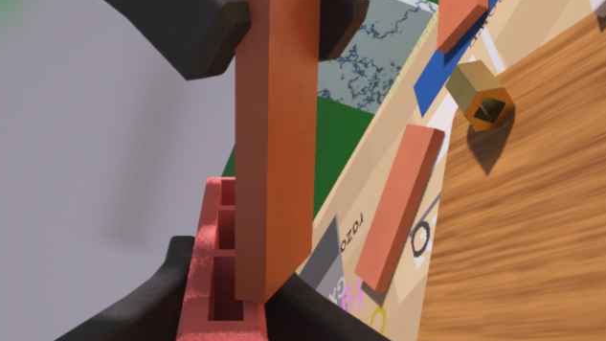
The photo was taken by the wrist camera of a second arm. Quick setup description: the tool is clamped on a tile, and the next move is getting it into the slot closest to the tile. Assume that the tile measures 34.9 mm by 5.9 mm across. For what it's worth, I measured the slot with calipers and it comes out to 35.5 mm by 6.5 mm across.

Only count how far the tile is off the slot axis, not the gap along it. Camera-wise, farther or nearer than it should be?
Farther

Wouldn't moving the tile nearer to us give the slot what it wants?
Yes

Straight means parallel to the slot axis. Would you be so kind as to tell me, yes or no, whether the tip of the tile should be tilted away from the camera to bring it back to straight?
Yes

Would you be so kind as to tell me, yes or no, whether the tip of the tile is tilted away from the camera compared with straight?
No

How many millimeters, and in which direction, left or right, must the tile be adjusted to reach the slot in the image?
10.2 mm, left
